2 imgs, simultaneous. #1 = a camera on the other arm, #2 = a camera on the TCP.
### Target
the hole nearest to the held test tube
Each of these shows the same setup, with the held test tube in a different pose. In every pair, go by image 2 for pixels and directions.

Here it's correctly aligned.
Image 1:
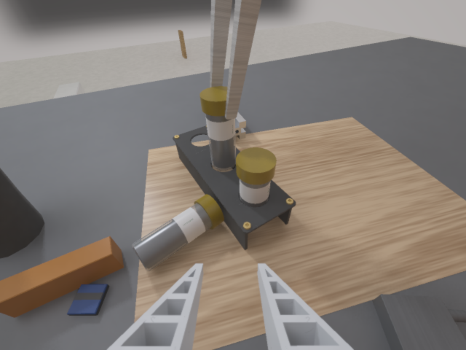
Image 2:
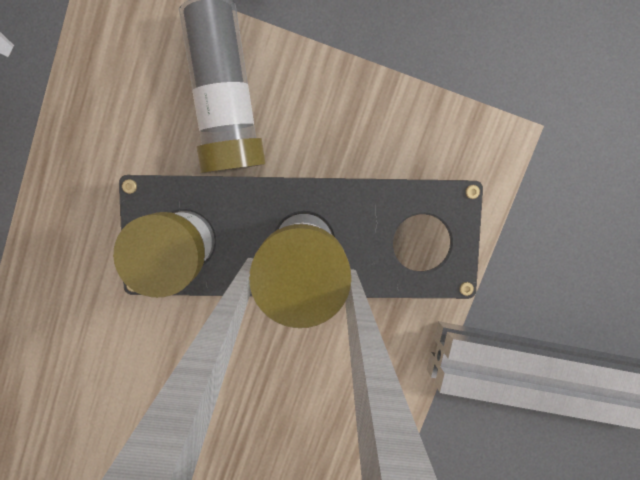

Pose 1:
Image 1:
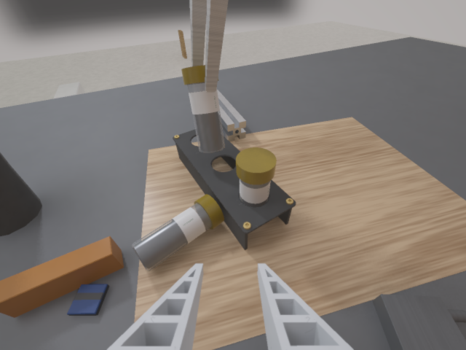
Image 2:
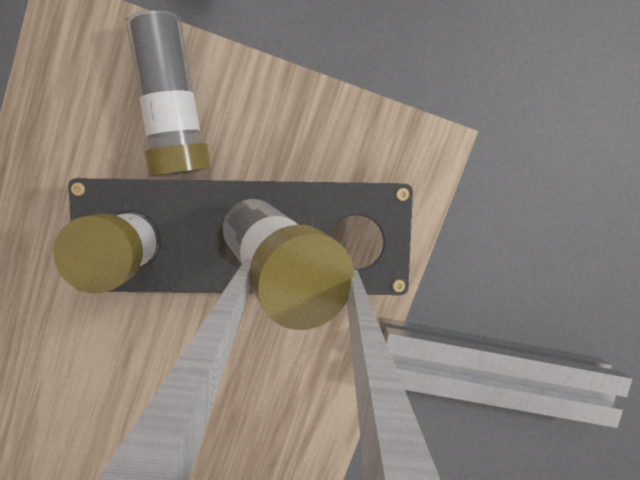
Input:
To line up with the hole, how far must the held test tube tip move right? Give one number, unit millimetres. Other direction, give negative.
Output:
-6.3
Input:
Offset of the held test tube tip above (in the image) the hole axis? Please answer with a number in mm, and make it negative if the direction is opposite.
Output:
9.6
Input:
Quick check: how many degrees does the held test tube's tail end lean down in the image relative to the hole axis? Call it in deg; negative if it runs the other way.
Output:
7
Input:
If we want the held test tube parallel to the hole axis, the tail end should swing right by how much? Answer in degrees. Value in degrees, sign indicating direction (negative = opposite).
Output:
-20
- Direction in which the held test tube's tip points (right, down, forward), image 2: [-0.36, -0.25, 0.90]

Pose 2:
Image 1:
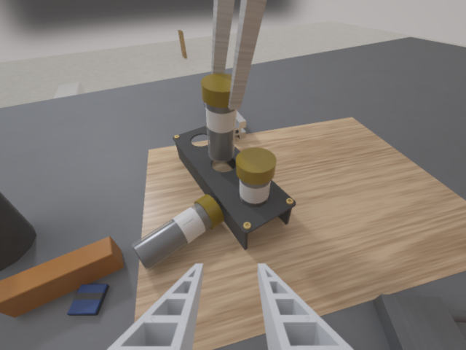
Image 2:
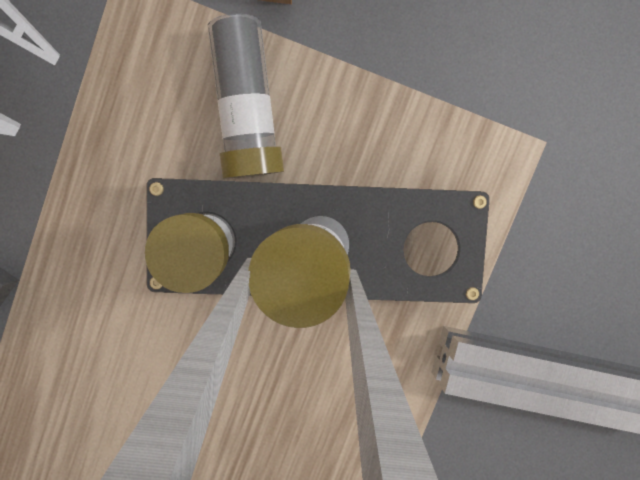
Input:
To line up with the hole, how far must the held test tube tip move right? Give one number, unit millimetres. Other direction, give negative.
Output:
-0.3
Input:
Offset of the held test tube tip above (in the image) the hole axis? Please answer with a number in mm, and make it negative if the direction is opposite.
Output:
2.4
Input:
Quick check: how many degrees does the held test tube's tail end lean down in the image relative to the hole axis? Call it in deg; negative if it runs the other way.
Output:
1
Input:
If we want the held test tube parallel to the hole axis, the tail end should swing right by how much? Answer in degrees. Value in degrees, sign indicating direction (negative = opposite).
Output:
7
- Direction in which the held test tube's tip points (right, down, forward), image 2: [0.09, -0.13, 0.99]
